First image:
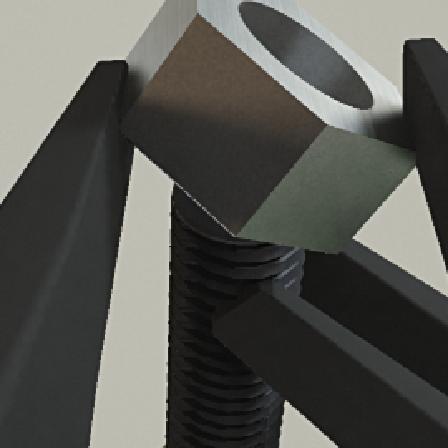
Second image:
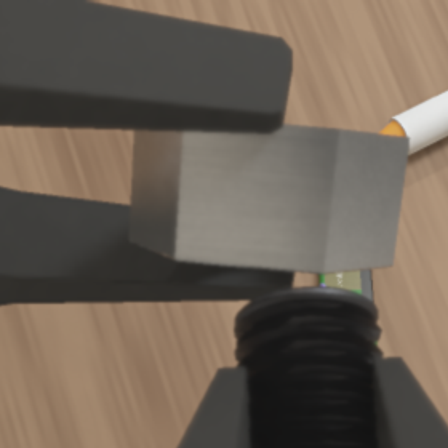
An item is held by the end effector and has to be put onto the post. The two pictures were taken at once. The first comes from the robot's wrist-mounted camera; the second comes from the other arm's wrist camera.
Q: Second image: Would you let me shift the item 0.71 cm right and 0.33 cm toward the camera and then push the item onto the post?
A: No. Swing the item's tail end 8 degrees left and 32 degrees away from the camera, pivoting on its leading end. Then make that move, and guide it straight on.
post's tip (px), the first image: [241, 191]
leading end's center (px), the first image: [226, 157]
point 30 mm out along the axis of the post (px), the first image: [253, 35]
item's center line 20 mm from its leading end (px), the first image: [305, 55]
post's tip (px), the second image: [305, 315]
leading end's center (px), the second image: [259, 254]
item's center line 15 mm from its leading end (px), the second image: [267, 160]
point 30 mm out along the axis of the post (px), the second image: [296, 148]
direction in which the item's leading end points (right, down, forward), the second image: [-0.08, 0.94, 0.32]
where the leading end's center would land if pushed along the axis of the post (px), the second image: [262, 325]
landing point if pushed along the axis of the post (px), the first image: [222, 219]
